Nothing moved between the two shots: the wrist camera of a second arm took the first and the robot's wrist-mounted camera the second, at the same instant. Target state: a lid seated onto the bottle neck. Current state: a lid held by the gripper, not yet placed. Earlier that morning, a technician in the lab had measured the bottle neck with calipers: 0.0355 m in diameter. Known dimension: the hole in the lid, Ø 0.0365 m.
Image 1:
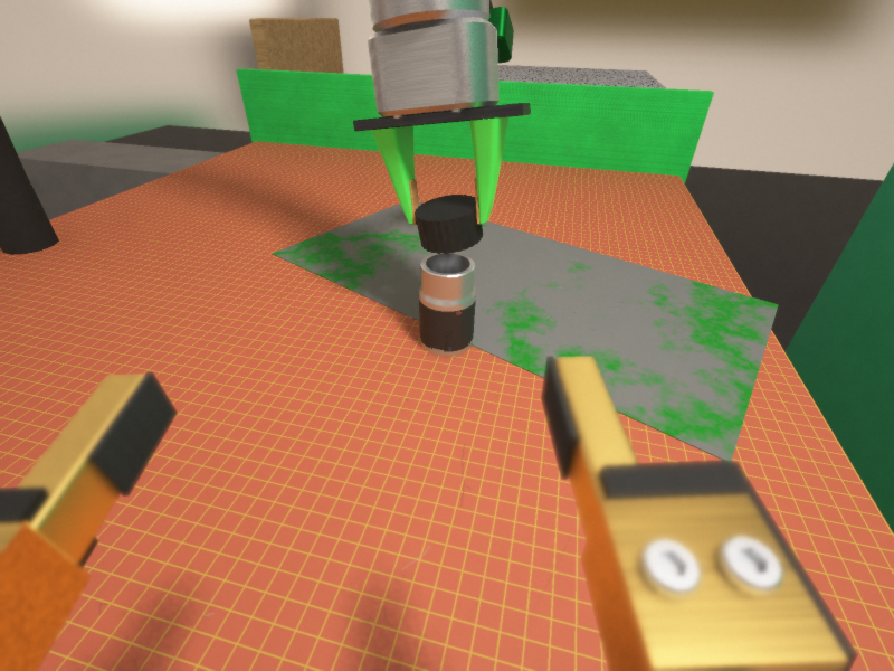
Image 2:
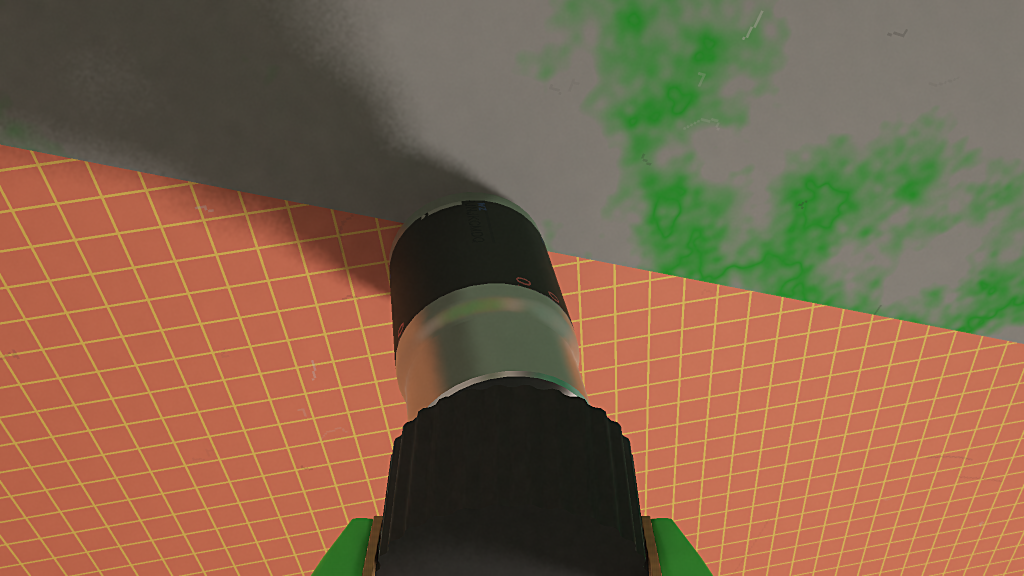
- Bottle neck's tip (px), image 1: (448, 263)
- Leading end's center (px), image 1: (451, 238)
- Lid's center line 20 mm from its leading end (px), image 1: (447, 209)
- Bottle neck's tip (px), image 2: (504, 443)
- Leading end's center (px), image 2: (511, 465)
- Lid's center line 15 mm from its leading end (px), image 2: (511, 544)
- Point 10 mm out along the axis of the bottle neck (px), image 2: (512, 484)
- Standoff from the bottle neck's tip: 13.4 mm
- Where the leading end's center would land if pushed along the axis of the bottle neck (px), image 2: (500, 409)
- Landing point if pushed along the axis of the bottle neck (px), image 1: (451, 257)
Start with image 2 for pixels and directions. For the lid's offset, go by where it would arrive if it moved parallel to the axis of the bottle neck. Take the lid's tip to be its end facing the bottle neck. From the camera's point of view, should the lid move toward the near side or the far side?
Toward the far side.
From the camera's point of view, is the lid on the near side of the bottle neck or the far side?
The near side.
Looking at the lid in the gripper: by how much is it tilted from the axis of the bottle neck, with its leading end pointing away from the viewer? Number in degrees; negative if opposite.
-4
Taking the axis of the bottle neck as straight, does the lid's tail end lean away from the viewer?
Yes
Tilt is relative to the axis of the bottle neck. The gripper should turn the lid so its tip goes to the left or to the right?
So the tip goes to the left.
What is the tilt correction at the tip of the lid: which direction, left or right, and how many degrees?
Left, 9°
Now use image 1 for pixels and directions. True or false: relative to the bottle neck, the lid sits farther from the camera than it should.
True
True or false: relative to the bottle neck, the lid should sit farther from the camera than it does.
False
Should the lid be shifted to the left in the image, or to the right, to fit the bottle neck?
It should be shifted to the left.
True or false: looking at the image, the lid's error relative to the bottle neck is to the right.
True
